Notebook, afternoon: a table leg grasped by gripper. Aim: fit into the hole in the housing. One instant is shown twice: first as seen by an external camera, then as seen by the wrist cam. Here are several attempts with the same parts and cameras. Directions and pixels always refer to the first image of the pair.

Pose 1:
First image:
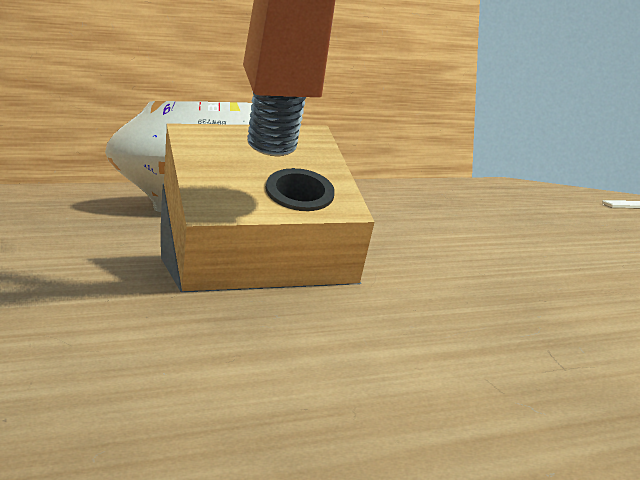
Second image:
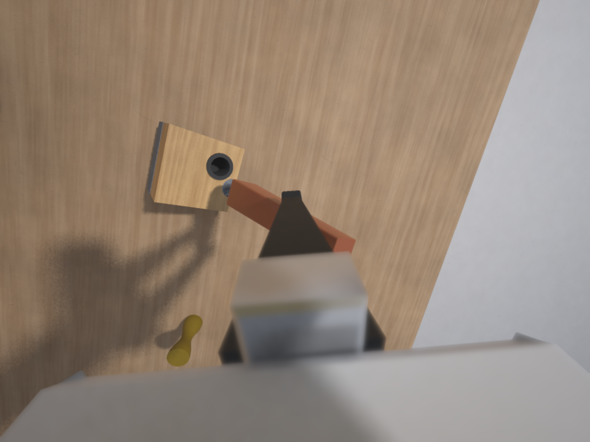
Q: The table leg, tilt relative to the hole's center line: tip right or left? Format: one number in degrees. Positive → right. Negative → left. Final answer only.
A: -1

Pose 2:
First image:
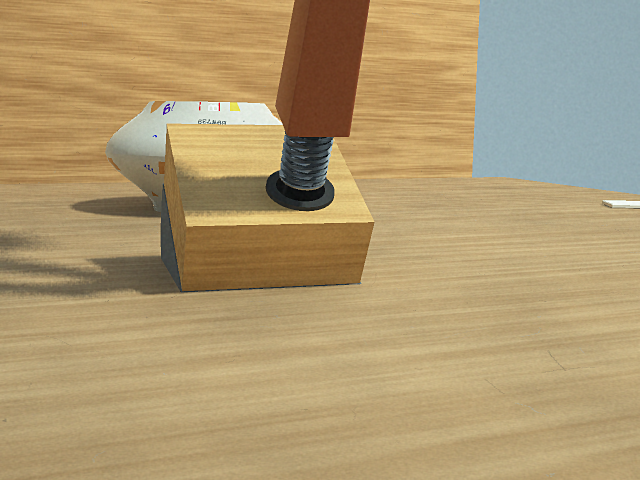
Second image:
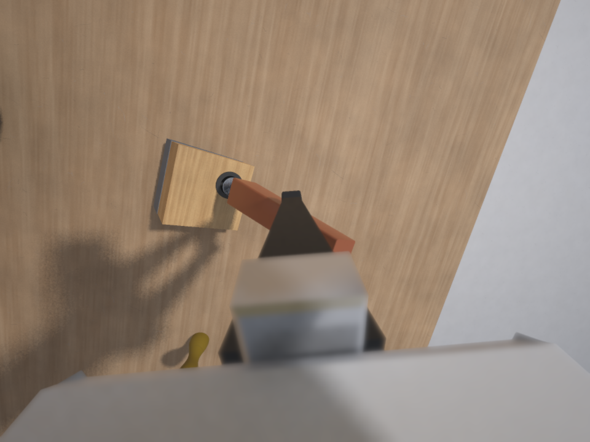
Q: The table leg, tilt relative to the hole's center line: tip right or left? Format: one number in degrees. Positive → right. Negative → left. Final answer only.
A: 0

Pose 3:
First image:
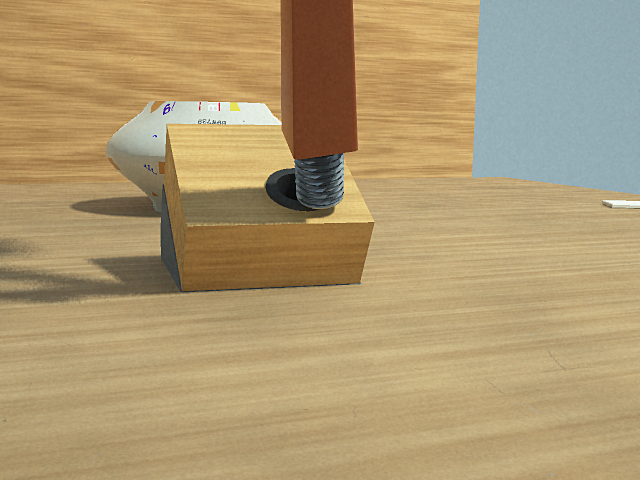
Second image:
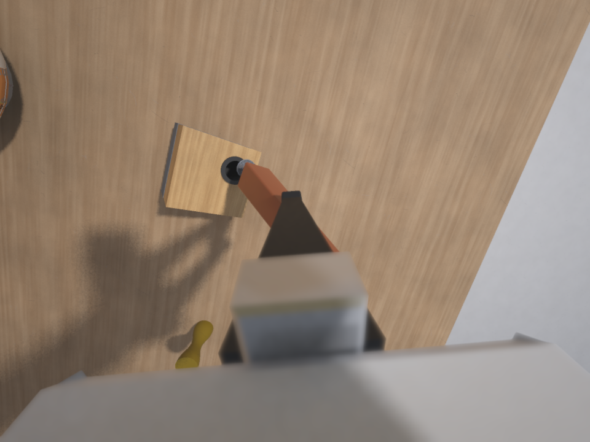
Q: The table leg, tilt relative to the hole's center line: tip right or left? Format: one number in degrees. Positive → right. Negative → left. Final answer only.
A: 10
